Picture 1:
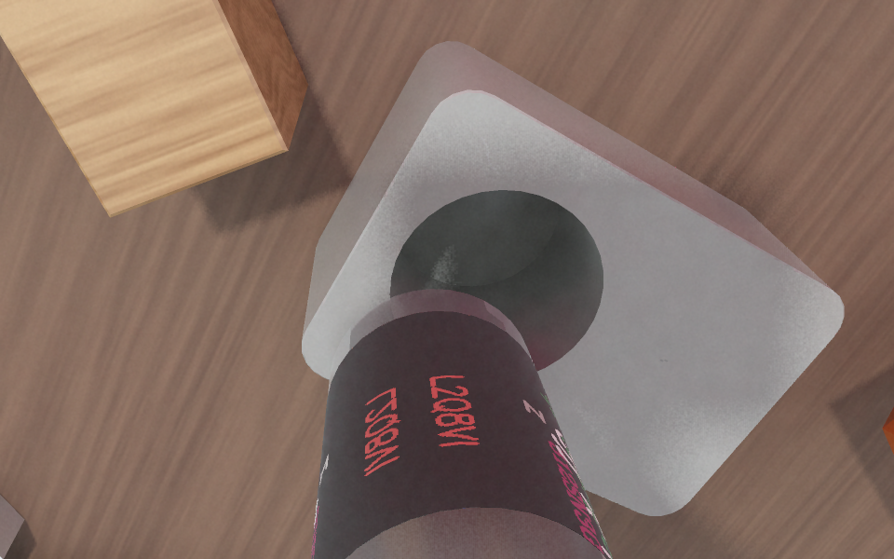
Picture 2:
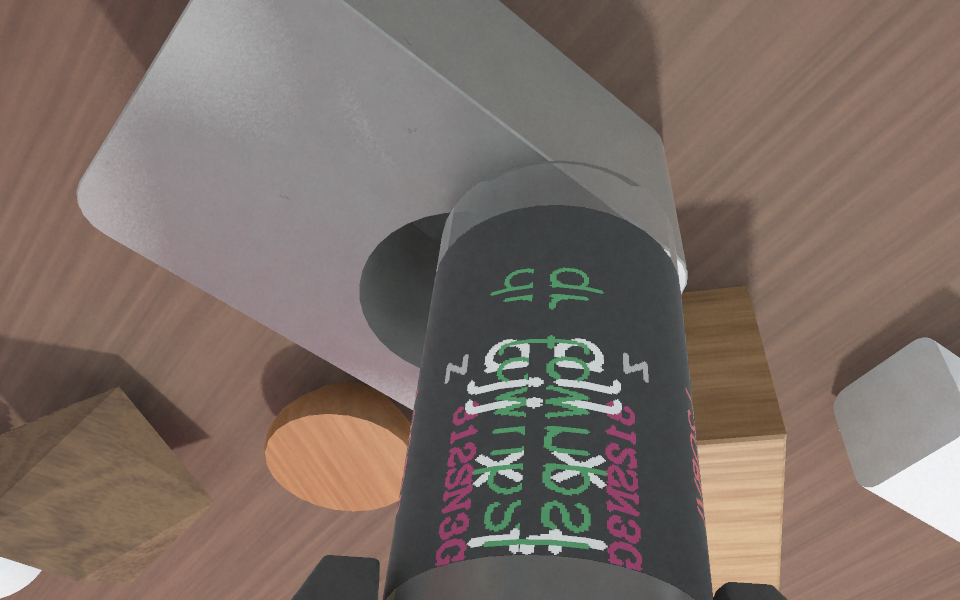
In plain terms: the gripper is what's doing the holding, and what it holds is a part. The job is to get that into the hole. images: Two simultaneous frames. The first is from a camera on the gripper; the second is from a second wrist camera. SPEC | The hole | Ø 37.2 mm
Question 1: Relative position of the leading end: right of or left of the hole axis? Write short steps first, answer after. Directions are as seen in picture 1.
Leading end at (431,378), hole at (497,291)
Gap along the axis ≈ 1.7 mm
Pushed straight in, it lands at (430,372)
Its miss has a component of 81.0 px left
Scale that way ≈ 5.66 px/mm
Offset = 81.0 / 5.66 = 14.3 mm
Answer: Left
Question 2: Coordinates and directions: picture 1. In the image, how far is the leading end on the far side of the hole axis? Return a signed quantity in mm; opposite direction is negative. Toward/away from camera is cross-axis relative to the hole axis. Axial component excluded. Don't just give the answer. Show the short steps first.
Picture 1: leading end at (431,378), hole at (497,291)
Picture 2: leading end at (557,244), hole at (468,302)
Let g be the gap along the axis, d the offset away from picture 1's camera, and s the offset to the right in picture 1
s ≈ -14.3 mm
In picture 1 it looks 11.6 mm out along the axis: 0.48 g + 0.87 d + 0.09 s = 11.6
In picture 2 it looks -10.3 mm out along the axis: 0.66 g - 0.75 d + 0.08 s = -10.3
Solving: g = 1.8 mm, d = 13.8 mm
Answer: 13.8
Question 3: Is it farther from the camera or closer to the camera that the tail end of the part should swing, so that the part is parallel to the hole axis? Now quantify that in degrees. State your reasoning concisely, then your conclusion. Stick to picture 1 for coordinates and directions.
Leading end at (431,378)
30 mm back along its center line: (445,475)
If it were straight, that would be at (443,491)
The difference has a component of 15.7 px closer to the camera
At about 5.35 px/mm, that's 15.7 / 5.35 = 2.9 mm
Its tail end leans asin(2.9 / 30) = 6° that way, so its leading end points farther from the camera
Answer: Farther, 6 degrees
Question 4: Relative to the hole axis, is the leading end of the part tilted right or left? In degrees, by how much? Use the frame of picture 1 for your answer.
Left, 1 degree
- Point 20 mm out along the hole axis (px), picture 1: (515,352)
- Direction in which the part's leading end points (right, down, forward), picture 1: [-0.09, -0.36, 0.93]
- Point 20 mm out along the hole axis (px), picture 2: (459,388)
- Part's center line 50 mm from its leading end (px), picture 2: (548,535)
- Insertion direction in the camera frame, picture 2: [0.06, -0.65, 0.75]
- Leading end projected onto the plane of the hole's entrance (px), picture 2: (557,238)
